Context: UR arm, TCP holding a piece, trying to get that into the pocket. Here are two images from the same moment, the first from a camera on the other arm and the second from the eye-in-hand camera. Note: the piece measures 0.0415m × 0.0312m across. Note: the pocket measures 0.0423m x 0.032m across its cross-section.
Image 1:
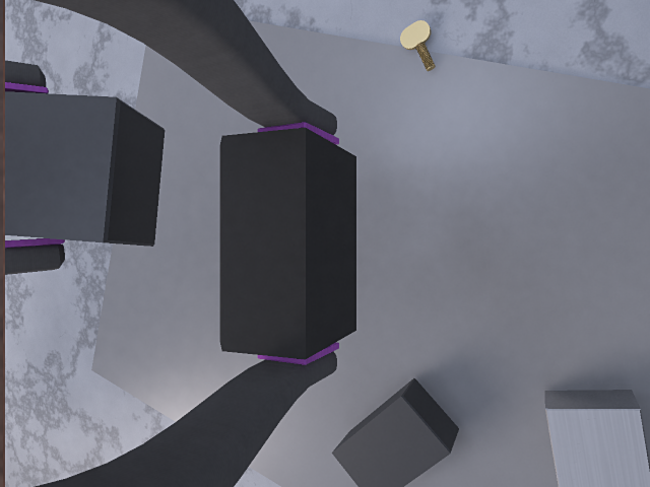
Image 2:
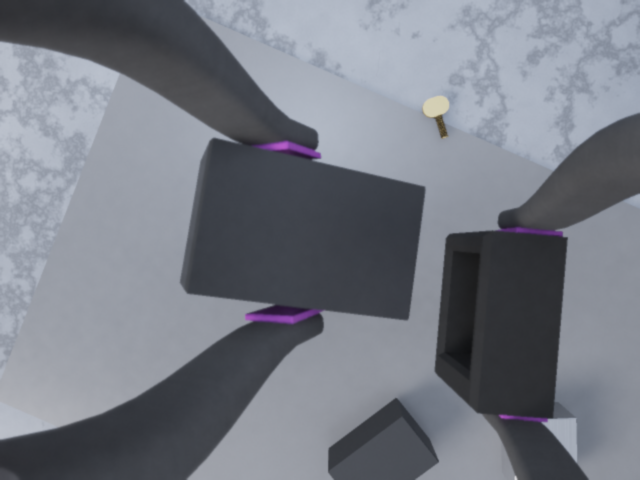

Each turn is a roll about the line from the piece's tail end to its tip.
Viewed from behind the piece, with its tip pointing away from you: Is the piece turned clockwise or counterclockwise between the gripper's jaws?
counterclockwise
